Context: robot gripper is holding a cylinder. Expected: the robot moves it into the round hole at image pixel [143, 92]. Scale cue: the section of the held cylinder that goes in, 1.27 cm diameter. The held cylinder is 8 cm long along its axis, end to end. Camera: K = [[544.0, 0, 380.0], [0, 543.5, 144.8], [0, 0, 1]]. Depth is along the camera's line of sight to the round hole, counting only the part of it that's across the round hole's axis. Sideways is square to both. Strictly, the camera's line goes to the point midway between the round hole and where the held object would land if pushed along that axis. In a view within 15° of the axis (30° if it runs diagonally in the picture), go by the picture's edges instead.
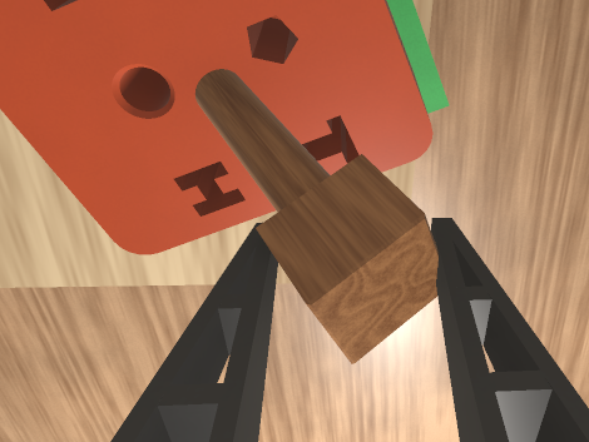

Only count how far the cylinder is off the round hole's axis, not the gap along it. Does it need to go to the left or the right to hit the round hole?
left

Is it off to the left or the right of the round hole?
right

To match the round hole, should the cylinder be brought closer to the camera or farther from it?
Farther

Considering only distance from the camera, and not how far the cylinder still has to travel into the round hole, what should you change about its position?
Move it farther from the camera

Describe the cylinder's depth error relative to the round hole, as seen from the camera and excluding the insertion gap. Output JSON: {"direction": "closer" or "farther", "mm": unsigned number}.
{"direction": "closer", "mm": 14.0}

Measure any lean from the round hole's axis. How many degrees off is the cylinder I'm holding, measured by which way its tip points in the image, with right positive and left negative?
-25°

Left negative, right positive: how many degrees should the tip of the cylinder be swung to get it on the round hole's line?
25°

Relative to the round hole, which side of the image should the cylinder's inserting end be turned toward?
Right
